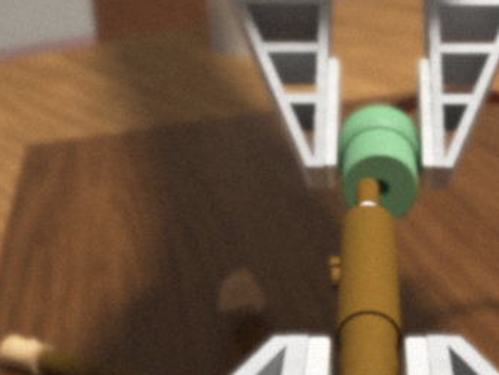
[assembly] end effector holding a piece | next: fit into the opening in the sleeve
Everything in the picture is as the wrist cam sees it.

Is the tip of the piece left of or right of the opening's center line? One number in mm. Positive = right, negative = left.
-2.1

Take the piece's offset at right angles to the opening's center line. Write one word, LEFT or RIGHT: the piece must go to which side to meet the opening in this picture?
RIGHT

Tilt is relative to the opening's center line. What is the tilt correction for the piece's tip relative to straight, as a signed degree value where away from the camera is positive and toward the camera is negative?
+4°

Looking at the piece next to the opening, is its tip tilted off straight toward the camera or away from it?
Its tip is tilted off toward the camera.

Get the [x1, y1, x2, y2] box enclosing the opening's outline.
[369, 179, 389, 197]

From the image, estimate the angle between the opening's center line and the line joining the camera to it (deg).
24

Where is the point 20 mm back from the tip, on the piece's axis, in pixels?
x=367, y=259

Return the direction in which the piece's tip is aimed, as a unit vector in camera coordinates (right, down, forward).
[-0.02, -0.32, 0.95]

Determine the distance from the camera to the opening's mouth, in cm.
16.1 cm

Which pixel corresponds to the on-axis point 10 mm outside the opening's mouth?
x=380, y=212

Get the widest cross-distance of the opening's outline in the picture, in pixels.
20

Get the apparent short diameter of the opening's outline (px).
18

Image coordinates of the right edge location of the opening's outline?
x=389, y=188

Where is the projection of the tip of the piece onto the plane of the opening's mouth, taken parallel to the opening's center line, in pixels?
x=367, y=128

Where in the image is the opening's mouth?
x=379, y=188

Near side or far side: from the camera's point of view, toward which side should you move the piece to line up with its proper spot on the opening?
Far side

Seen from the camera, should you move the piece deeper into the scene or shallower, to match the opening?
Deeper
